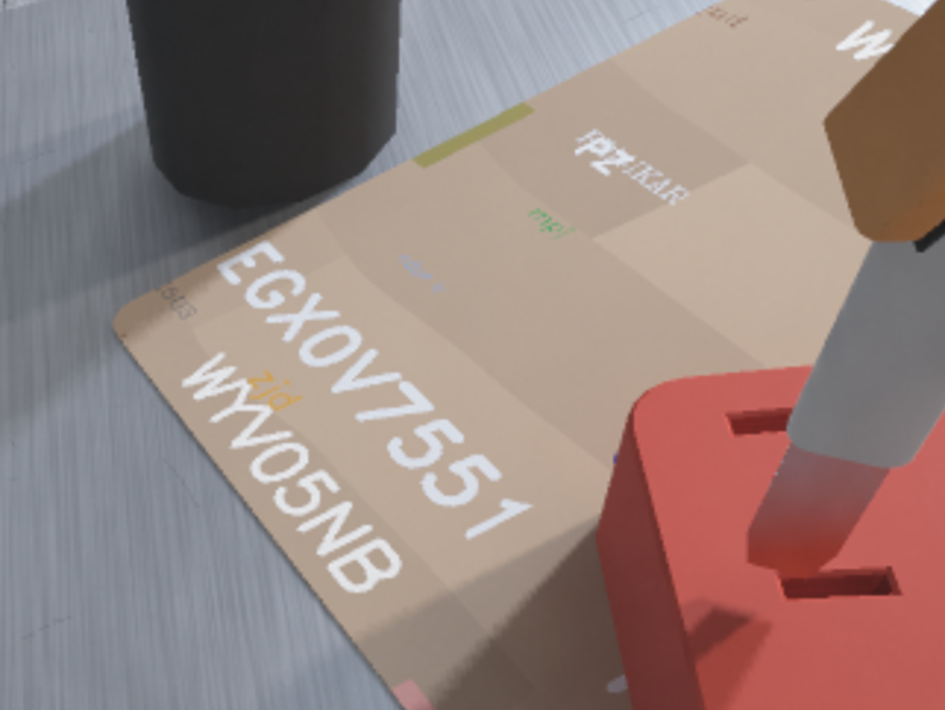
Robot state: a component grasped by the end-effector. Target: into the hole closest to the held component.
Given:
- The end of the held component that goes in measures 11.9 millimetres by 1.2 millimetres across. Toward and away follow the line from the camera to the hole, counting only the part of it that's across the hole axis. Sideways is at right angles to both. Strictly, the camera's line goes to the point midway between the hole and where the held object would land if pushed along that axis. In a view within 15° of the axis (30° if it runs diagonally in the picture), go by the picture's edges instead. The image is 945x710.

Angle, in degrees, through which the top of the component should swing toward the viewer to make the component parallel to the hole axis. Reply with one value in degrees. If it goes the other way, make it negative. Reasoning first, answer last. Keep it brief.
If it were straight, the component would be seen about 37° from end-on
It's seen about 36° from end-on
Its top leans 37 - 36 = 1° toward the viewer, so its leading end points away from the viewer
Answer: -1

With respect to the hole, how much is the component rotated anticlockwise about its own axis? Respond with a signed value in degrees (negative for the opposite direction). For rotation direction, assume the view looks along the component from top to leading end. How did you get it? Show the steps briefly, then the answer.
Across its leading end, its midline runs from (747,561) to (806,577)
Matched to the hole, that would run from (746,571) to (806,567)
So it's rolled about 25° clockwise
Answer: -25

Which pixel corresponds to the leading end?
(776,569)

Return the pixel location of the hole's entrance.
(837,584)

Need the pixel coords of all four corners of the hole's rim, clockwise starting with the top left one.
(780,576), (887,570), (895,591), (787,597)

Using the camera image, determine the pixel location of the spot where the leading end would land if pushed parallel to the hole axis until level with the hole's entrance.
(770,582)

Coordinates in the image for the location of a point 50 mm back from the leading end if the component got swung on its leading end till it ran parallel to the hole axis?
(895,338)
